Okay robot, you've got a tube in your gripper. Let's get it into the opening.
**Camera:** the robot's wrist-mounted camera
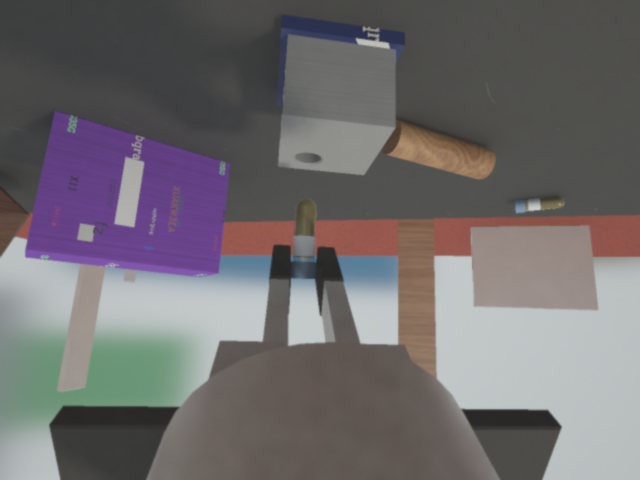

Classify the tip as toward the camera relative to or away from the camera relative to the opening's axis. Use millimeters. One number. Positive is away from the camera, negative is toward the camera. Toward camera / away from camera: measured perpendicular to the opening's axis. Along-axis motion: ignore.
-1.5

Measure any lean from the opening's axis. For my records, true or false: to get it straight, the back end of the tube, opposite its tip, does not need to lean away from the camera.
True

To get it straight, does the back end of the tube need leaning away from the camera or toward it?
Toward the camera

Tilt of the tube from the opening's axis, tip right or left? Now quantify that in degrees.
left, 1°

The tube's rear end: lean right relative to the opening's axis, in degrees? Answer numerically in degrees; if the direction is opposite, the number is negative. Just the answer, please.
1
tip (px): (306, 198)
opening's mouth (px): (307, 159)
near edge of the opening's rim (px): (308, 153)
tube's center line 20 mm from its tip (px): (304, 240)
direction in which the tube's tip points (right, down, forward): [0.04, -0.99, 0.10]

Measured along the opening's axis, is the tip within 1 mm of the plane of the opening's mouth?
no
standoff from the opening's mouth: 20.5 mm
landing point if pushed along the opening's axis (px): (308, 157)
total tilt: 7°
